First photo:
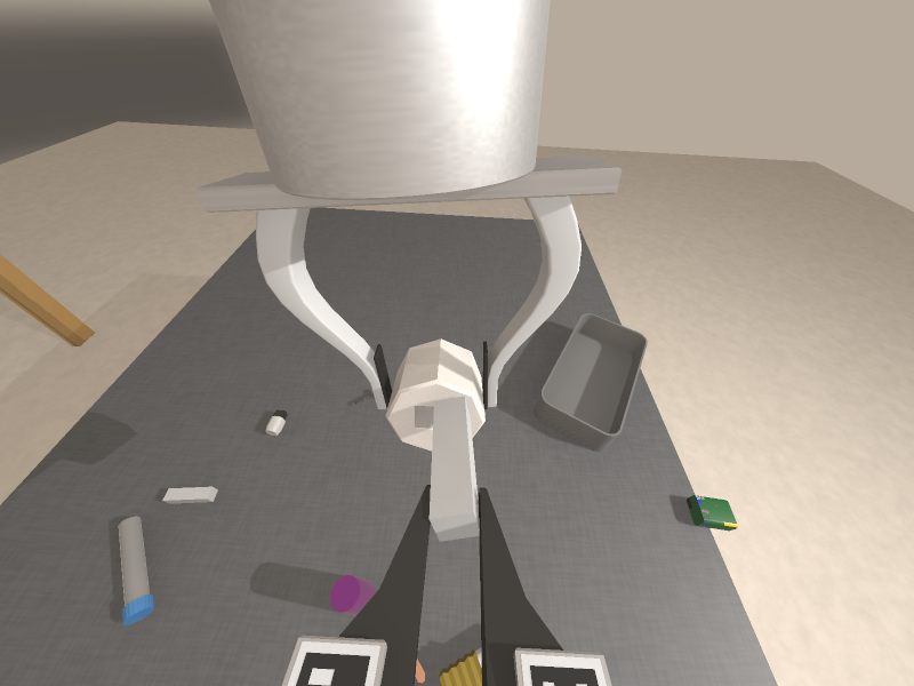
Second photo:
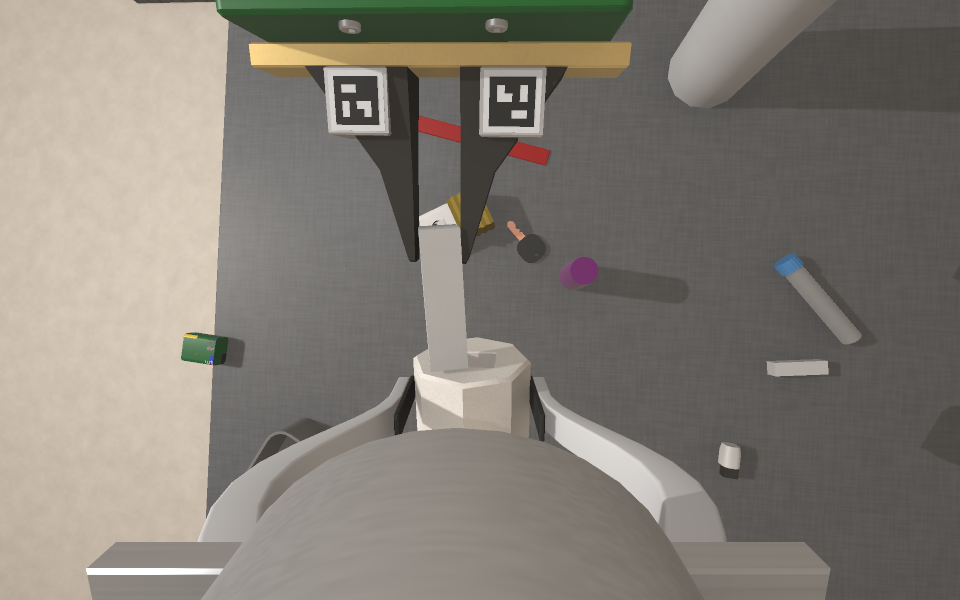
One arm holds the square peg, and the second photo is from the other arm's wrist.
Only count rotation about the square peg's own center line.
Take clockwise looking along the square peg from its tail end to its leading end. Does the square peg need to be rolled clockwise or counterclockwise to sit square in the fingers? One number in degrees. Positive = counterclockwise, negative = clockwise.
-14
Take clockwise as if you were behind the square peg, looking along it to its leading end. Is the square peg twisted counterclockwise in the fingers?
yes
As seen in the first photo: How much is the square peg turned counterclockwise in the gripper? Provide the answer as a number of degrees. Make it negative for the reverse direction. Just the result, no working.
14
